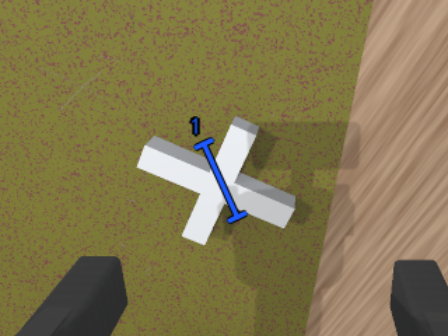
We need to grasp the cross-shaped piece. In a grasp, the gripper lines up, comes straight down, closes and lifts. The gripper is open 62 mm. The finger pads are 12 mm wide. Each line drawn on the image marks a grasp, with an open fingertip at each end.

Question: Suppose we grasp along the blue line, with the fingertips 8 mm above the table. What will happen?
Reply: It's held firmly, and lifts cleanly.
